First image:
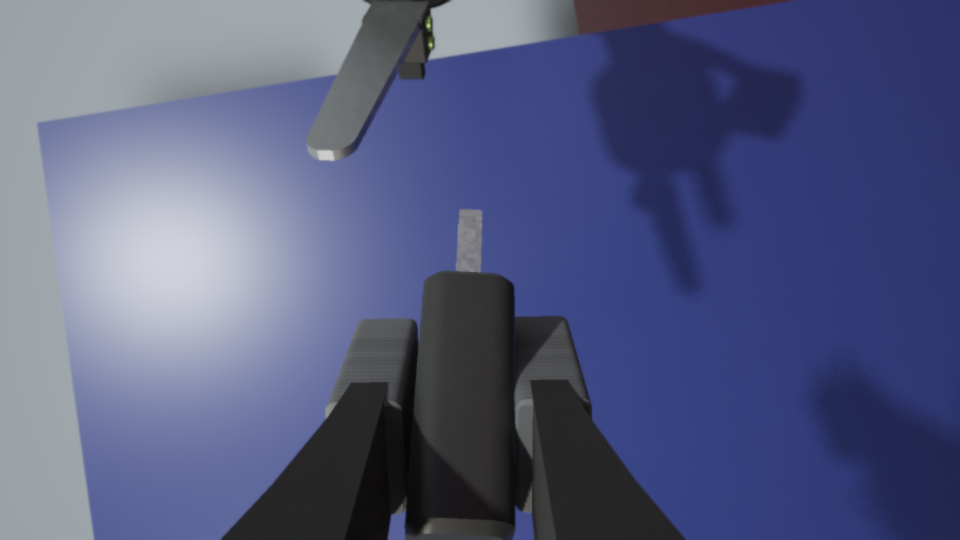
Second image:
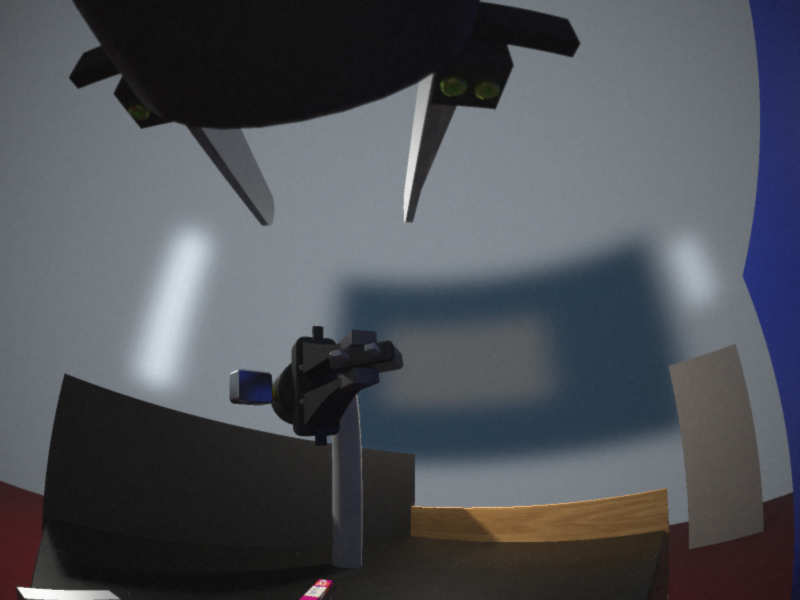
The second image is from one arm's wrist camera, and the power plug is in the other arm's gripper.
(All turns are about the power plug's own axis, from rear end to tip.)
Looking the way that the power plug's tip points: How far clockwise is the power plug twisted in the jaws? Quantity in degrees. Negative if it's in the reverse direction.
4
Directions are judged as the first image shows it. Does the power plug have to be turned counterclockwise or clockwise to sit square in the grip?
Counterclockwise
